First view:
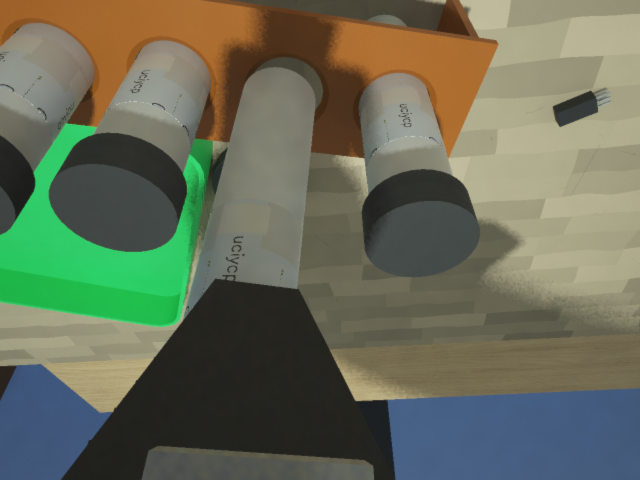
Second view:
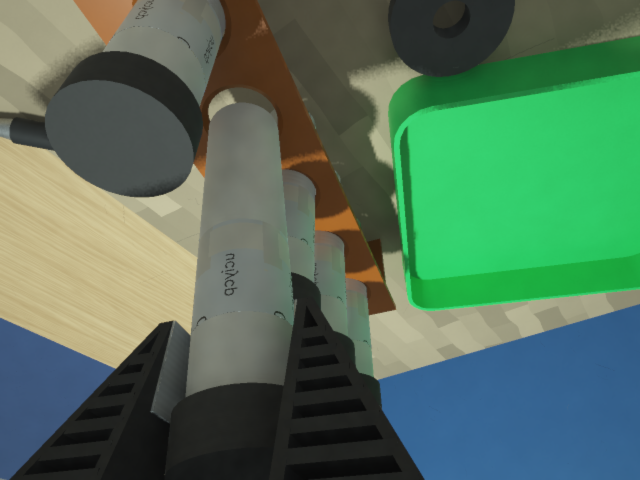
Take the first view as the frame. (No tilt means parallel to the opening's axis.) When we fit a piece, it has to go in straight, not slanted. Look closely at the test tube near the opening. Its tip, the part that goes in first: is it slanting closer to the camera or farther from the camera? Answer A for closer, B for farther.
A
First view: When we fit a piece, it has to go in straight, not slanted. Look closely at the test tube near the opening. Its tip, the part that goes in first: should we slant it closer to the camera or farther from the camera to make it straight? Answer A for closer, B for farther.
B
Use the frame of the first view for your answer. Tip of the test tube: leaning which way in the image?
Right
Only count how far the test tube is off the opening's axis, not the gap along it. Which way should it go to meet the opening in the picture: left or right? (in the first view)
Right
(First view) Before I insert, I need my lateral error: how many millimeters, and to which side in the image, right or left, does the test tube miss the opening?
2 mm, left
